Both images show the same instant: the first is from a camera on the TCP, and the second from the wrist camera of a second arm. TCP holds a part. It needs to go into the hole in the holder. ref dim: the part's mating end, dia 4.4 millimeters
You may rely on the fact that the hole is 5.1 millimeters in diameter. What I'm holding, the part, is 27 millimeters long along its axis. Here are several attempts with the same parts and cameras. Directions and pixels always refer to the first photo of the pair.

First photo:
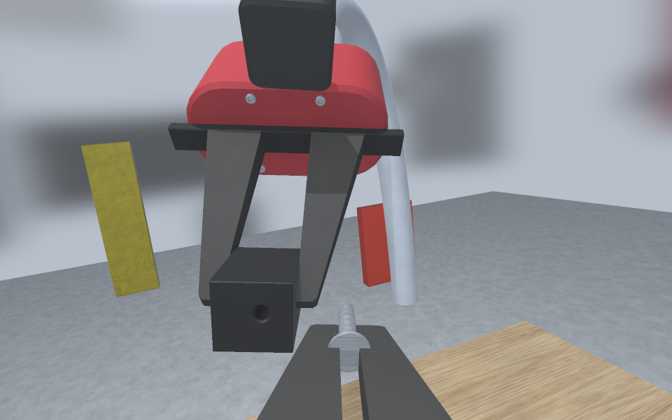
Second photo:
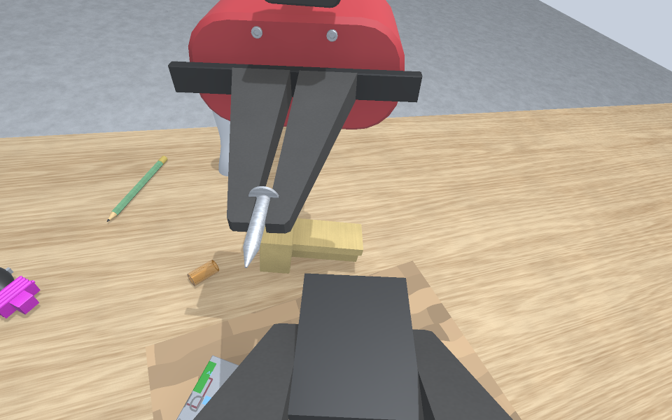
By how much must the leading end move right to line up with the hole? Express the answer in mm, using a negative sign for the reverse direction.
-23.9
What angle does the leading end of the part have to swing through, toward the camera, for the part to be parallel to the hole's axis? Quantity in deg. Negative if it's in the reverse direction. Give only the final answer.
0
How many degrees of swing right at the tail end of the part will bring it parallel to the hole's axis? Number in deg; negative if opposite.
0
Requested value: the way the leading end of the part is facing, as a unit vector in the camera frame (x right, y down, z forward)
[-0.01, -0.22, 0.98]

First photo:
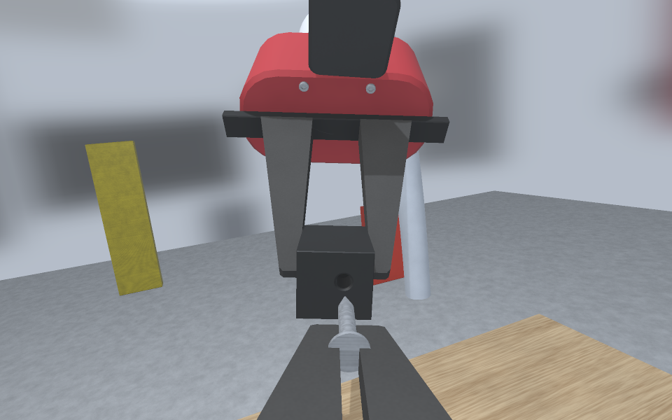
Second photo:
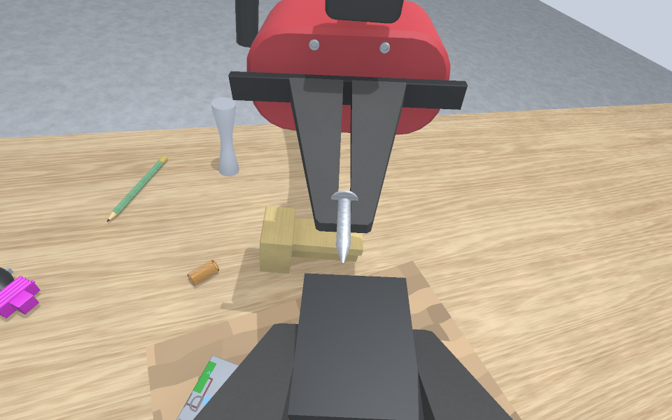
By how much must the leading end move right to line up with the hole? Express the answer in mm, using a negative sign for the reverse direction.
0.0
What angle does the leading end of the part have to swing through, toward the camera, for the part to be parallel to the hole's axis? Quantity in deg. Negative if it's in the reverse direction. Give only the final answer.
0
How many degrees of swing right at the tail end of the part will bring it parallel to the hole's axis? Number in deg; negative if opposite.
0
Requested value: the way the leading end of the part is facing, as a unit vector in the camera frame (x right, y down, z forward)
[-0.01, -0.22, 0.98]
